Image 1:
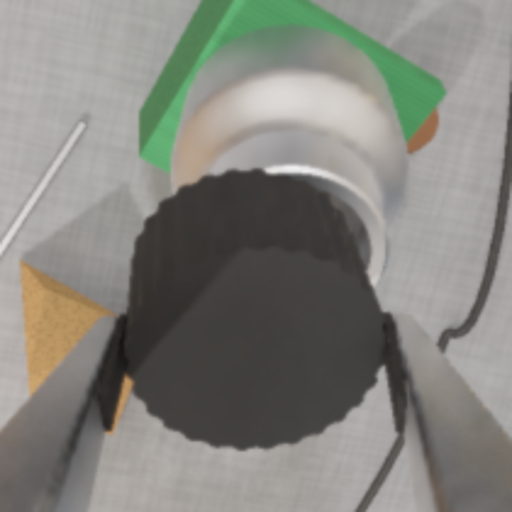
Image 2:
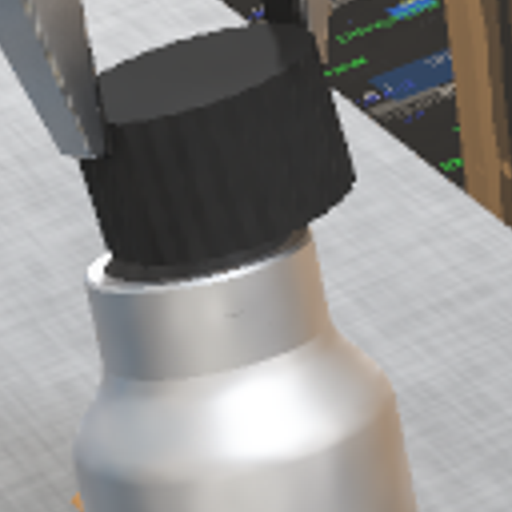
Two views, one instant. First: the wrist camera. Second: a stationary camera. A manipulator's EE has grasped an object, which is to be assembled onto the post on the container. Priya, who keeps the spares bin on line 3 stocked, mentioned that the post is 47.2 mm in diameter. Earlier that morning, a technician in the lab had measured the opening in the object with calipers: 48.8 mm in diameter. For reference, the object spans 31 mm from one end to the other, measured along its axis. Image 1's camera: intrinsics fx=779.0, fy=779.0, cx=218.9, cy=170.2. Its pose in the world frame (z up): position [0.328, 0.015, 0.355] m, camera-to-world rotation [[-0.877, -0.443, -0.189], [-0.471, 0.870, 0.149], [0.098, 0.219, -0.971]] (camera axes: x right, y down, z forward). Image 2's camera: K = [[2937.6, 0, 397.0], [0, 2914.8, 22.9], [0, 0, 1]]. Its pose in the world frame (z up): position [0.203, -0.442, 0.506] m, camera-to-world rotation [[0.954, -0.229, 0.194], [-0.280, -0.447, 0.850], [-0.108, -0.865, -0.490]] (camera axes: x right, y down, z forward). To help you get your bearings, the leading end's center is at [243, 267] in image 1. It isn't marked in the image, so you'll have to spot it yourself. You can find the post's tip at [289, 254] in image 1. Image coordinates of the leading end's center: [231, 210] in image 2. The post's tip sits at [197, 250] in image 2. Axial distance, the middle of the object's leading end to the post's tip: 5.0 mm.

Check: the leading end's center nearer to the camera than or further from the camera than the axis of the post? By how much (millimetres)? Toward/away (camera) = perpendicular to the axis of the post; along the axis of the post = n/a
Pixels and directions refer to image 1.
0.6 mm further
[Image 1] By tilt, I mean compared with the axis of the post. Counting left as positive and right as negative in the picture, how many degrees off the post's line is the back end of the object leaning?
-7°
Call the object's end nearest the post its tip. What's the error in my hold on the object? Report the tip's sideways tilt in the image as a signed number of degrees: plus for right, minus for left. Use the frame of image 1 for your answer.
-7°
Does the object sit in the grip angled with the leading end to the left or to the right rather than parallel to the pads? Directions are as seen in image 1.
left
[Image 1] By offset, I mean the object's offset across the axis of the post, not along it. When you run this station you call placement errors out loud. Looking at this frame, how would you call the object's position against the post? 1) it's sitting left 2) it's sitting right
1
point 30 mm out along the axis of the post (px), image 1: [291, 338]
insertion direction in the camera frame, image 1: [0.07, -0.48, 0.87]
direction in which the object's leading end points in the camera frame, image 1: [-0.06, -0.47, 0.88]
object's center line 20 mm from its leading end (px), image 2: [203, 121]
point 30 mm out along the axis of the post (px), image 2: [168, 108]
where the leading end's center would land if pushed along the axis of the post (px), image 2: [236, 233]
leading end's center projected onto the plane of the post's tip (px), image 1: [244, 254]
